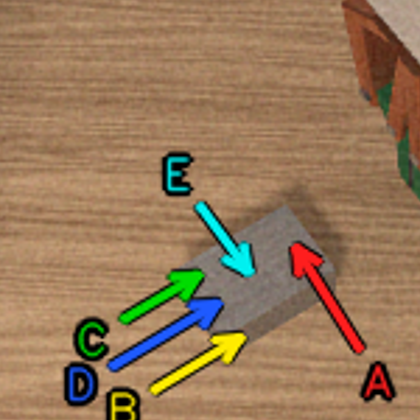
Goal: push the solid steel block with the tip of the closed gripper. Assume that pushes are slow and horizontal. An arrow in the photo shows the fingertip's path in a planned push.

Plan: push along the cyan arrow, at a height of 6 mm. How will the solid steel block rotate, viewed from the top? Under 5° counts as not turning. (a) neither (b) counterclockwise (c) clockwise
a
